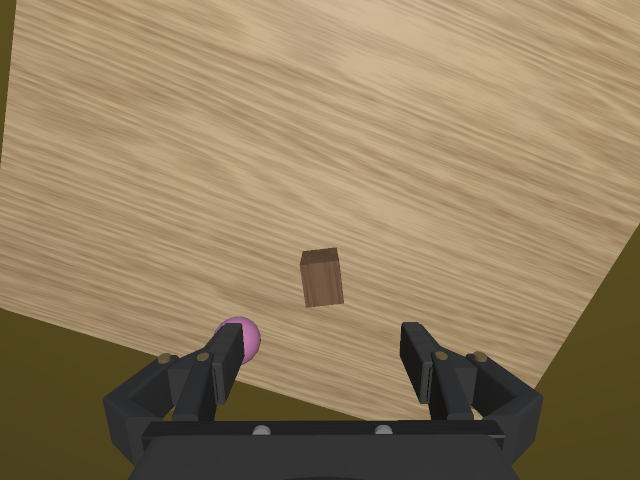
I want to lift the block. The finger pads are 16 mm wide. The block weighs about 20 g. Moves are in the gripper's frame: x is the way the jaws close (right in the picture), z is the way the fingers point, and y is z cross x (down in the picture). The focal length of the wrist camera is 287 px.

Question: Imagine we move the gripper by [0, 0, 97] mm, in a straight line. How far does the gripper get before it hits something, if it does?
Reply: All the way
